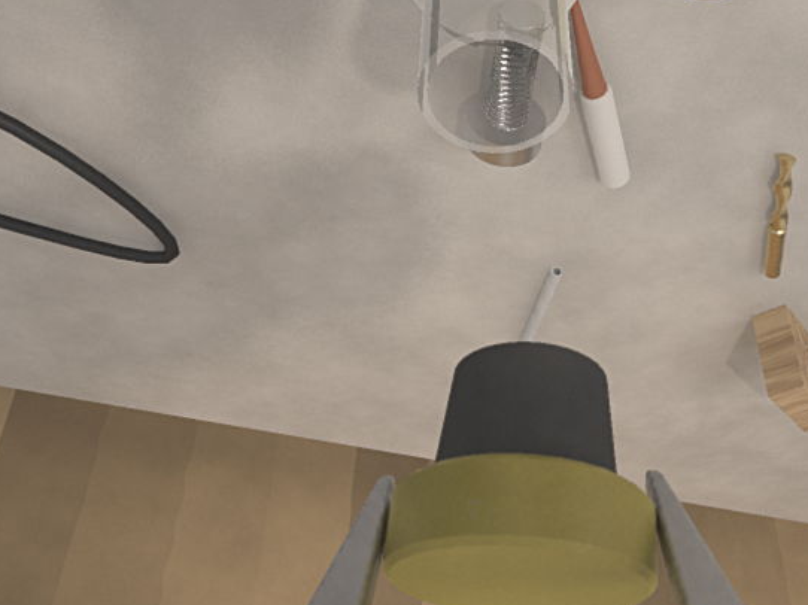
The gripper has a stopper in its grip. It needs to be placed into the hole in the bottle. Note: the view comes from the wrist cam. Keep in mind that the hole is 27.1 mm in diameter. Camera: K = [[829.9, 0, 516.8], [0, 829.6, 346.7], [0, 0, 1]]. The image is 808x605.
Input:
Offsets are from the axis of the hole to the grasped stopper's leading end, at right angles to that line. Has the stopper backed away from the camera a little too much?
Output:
No
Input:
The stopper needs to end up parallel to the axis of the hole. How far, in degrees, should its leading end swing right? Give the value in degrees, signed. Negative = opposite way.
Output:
-4
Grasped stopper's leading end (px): (530, 381)
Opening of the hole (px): (495, 96)
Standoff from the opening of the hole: 0.066 m
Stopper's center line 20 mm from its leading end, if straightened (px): (533, 503)
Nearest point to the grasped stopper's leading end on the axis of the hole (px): (497, 384)
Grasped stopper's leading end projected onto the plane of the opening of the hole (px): (521, 93)
